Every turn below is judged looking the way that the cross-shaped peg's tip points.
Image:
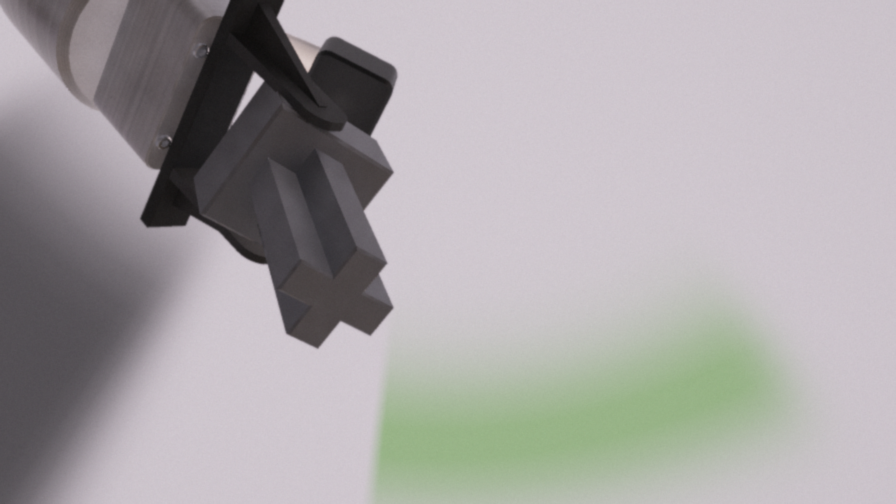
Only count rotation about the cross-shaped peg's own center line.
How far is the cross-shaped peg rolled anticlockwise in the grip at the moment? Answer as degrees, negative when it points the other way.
13

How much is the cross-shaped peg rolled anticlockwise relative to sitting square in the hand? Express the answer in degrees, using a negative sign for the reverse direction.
13
